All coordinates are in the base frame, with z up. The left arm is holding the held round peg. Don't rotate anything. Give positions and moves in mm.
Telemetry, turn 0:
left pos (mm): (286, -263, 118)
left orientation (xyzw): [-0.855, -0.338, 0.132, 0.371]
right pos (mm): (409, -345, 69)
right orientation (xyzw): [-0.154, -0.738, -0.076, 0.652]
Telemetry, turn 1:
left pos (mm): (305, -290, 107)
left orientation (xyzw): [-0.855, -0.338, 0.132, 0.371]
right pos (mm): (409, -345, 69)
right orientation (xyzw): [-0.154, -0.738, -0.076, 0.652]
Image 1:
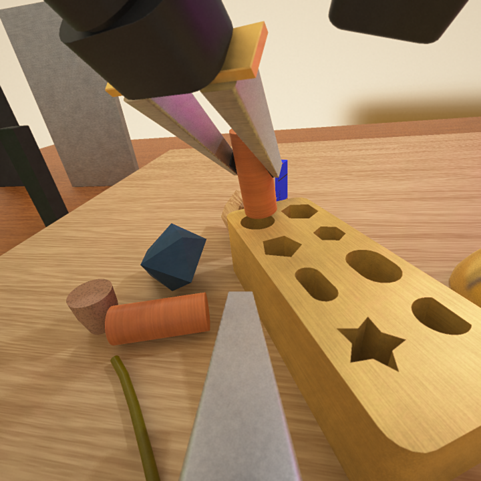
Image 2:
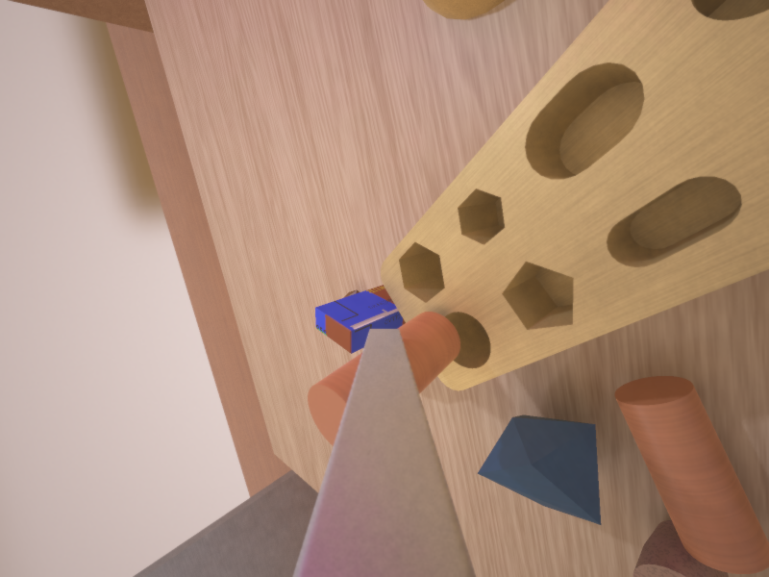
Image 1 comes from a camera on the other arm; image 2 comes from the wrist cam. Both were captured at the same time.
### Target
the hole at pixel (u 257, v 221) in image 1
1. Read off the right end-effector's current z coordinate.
69 mm
